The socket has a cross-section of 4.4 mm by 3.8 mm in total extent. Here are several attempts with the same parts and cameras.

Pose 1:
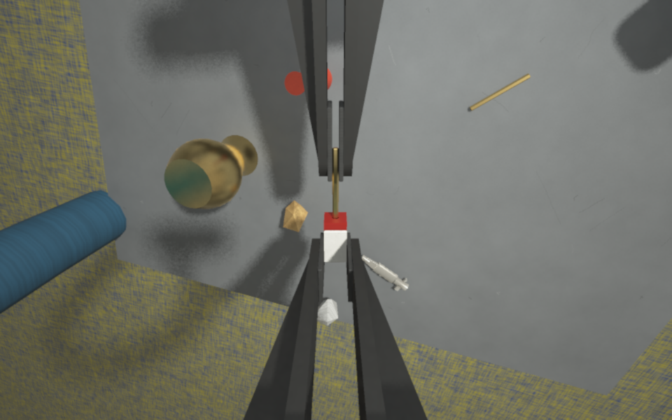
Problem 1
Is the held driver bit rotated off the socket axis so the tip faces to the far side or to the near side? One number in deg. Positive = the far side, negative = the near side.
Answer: 0

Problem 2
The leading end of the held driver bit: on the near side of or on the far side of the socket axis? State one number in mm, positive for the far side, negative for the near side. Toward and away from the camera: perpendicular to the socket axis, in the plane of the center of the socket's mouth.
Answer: 0.0

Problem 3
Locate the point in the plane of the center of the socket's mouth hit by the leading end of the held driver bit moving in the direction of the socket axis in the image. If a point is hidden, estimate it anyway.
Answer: [335, 217]

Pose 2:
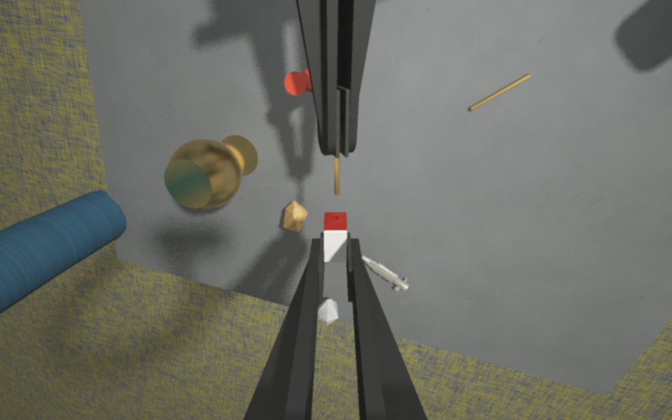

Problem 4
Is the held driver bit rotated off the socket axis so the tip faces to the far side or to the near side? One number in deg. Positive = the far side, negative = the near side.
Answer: -8

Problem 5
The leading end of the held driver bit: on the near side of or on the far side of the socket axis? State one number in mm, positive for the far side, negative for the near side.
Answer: +19.7

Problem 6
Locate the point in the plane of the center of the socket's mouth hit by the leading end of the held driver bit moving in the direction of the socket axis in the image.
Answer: [337, 202]

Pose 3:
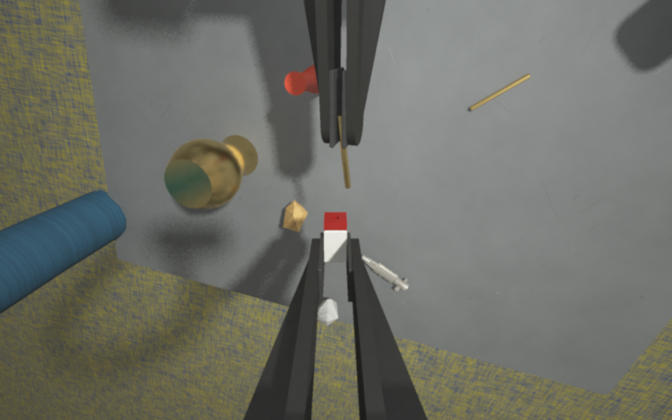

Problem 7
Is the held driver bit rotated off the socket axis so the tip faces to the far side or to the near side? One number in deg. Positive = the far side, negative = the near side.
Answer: 0

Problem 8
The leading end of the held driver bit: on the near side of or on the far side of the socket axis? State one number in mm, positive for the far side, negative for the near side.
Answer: +7.6

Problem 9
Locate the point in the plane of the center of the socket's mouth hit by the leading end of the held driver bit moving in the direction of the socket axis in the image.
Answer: [347, 211]

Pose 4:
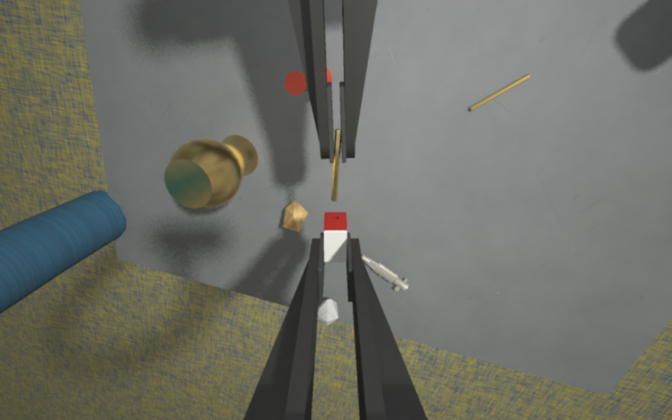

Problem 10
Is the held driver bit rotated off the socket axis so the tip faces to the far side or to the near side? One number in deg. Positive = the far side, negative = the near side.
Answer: 0

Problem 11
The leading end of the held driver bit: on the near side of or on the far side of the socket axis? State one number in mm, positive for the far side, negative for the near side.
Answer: +4.0

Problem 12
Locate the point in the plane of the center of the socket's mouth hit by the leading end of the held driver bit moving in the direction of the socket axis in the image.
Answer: [334, 214]
